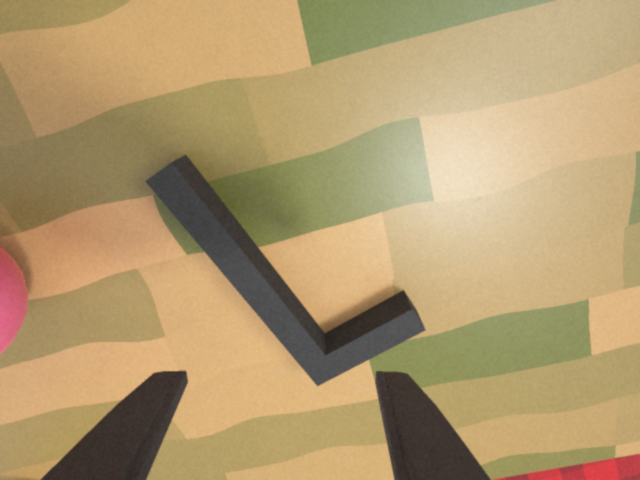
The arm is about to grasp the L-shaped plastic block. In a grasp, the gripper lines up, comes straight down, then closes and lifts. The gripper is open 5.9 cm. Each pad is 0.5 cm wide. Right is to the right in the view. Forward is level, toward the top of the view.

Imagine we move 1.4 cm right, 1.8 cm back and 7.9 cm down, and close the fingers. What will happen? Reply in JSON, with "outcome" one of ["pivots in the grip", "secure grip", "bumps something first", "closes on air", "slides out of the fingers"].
{"outcome": "bumps something first"}

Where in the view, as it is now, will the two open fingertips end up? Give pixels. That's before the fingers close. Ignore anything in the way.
[266, 296] and [378, 297]

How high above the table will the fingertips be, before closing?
0.8 cm

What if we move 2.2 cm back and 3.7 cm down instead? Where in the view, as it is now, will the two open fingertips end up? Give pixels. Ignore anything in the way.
[221, 355] and [359, 355]

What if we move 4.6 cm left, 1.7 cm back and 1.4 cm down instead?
[80, 386] and [242, 386]

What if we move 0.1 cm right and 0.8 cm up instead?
[184, 395] and [384, 395]

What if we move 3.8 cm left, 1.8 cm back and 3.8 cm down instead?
[130, 347] and [270, 347]
